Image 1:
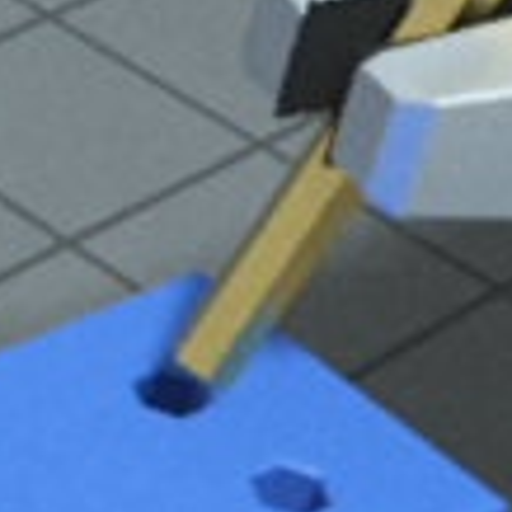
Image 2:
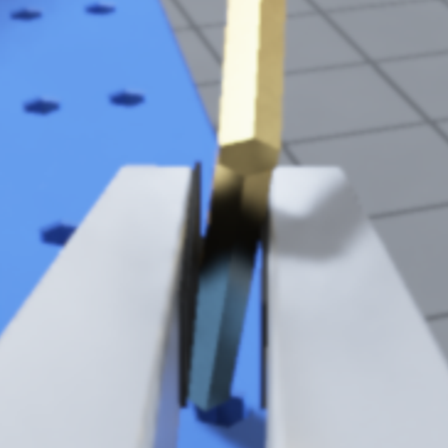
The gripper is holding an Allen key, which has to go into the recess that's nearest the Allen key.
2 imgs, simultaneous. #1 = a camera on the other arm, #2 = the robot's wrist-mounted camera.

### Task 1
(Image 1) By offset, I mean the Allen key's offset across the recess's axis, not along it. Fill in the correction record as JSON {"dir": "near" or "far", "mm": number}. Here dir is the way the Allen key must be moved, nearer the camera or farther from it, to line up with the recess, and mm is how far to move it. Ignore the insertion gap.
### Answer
{"dir": "far", "mm": 0.7}
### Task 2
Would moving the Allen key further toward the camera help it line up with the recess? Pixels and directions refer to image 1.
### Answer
No
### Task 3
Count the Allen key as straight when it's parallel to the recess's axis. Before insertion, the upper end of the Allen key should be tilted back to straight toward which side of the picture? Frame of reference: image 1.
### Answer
Left
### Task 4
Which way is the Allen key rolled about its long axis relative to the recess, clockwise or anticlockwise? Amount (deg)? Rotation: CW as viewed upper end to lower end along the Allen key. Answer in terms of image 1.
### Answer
13° clockwise
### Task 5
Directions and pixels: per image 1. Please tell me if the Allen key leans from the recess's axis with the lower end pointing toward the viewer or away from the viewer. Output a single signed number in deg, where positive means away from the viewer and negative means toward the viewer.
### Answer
-25
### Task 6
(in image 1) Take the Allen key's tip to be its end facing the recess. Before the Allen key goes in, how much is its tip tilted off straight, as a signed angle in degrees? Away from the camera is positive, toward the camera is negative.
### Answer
-25°
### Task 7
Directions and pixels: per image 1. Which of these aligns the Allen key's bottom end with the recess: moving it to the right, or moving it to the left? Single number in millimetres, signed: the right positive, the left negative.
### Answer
-1.6
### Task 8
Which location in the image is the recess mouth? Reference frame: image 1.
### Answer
x=170, y=390
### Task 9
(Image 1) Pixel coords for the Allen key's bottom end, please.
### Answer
x=197, y=370
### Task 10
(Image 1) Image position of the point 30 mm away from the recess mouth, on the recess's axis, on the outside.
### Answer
x=263, y=77
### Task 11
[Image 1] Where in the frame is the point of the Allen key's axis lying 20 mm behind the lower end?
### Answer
x=342, y=158
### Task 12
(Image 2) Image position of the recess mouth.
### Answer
x=221, y=406
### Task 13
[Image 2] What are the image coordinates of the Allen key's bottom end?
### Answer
x=206, y=385
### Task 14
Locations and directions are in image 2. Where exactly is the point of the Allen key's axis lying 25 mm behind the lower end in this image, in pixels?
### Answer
x=227, y=265
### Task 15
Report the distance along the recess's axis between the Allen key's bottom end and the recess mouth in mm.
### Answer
3.1 mm
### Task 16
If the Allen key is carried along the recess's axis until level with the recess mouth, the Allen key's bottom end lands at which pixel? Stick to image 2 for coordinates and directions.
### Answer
x=207, y=410
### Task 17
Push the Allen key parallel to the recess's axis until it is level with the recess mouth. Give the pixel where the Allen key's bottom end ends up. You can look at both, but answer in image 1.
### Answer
x=188, y=400
